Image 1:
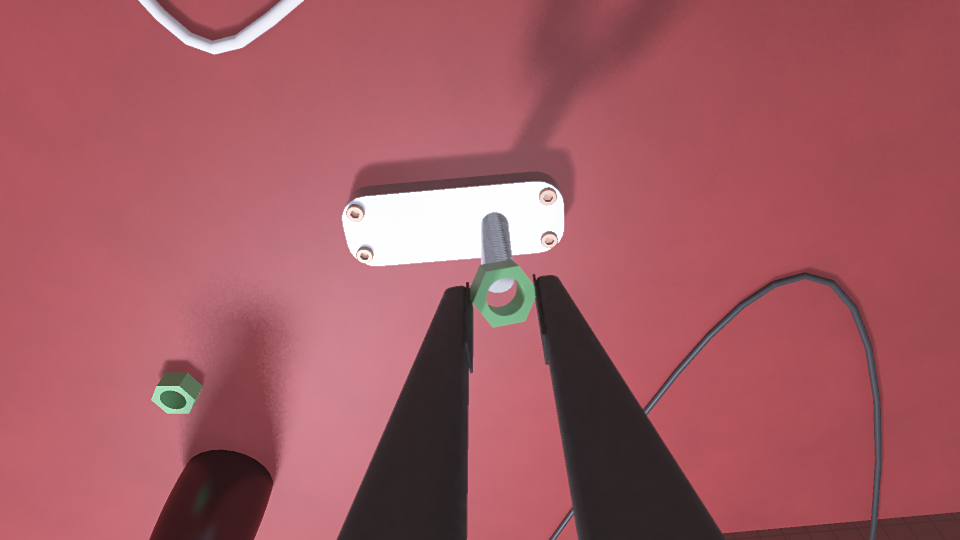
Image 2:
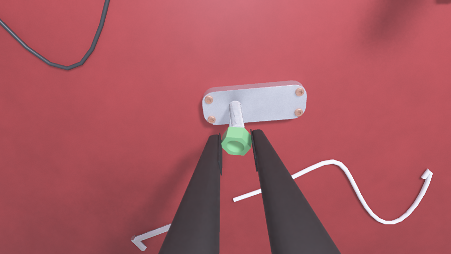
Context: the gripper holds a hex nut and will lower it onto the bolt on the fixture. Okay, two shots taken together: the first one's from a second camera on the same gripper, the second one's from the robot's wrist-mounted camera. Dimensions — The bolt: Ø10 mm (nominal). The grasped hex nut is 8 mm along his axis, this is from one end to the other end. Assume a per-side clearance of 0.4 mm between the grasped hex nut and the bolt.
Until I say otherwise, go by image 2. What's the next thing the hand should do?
Swing the hex nut's rear end 13.1° right and 16.4° towards the camera, pivoting on its leading end. Then guide it straight on.
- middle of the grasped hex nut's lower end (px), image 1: (498, 288)
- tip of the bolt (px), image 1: (498, 279)
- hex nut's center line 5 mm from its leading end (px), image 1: (502, 293)
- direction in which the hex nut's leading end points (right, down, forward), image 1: [-0.21, -0.23, 0.95]
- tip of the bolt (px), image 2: (237, 131)
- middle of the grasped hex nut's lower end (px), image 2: (237, 135)
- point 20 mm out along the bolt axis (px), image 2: (238, 150)
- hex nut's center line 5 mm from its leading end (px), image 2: (236, 142)
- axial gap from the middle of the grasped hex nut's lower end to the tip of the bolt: 4.8 mm
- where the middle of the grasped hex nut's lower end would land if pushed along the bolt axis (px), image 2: (237, 131)
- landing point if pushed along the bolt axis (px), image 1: (497, 279)
